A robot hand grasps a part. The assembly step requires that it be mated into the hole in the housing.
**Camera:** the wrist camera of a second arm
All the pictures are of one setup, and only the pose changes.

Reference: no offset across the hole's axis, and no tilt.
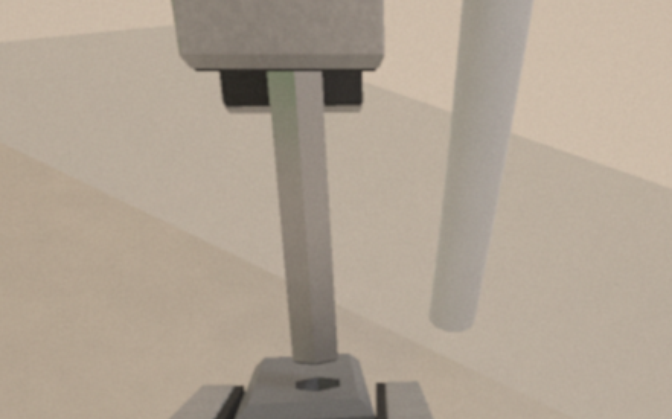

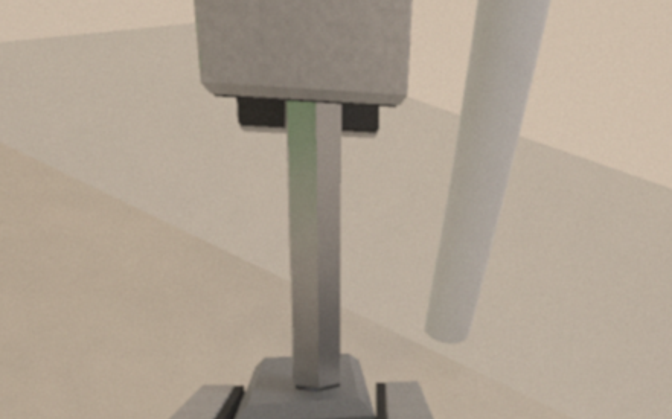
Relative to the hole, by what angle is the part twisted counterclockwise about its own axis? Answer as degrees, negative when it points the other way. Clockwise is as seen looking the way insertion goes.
6.1

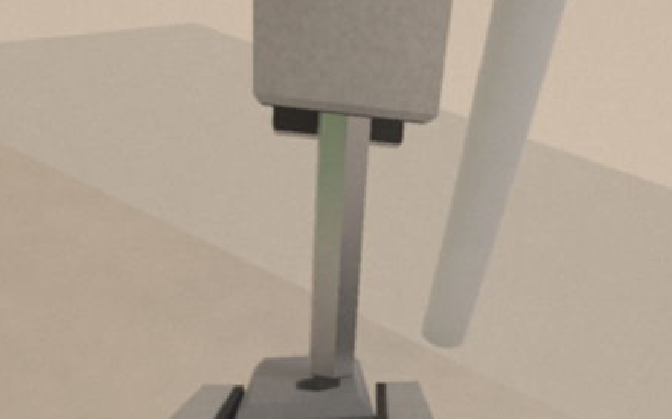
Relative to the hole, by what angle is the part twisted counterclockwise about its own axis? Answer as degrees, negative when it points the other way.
5.5

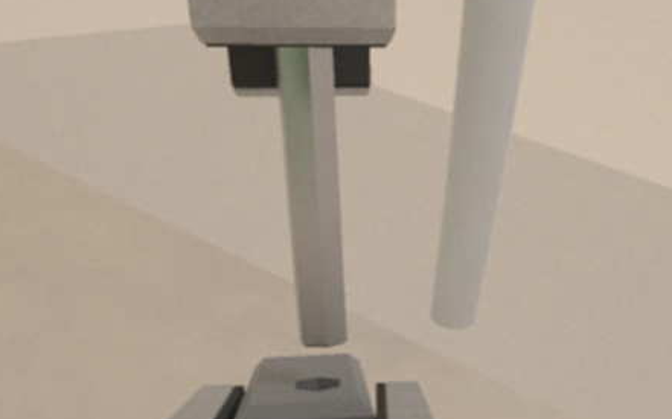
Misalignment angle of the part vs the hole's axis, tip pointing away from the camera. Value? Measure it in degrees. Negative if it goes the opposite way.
0.0
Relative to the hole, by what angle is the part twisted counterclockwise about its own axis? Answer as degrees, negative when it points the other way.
9.2
